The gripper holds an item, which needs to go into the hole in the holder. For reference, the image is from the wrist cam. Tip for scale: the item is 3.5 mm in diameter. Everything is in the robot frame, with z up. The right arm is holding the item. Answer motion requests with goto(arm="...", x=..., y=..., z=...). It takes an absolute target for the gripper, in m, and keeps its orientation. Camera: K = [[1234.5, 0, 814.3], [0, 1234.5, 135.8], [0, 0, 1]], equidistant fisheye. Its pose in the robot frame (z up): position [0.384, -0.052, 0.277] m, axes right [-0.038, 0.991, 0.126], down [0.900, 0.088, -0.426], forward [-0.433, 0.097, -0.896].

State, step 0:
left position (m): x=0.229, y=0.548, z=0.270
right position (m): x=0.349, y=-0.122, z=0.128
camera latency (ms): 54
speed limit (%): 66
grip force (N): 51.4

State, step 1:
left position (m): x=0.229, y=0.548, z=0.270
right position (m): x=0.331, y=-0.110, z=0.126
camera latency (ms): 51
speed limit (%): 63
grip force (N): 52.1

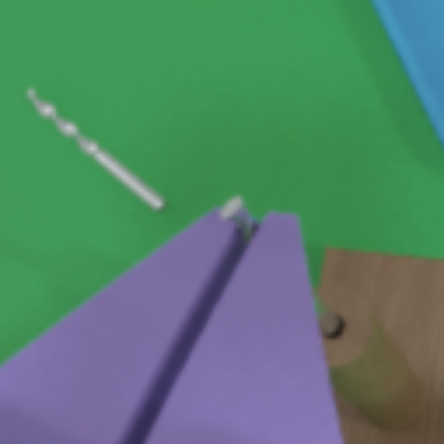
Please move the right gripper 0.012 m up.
goto(arm="right", x=0.331, y=-0.110, z=0.138)

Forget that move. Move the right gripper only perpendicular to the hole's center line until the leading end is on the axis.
goto(arm="right", x=0.331, y=-0.110, z=0.126)

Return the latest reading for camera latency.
51 ms
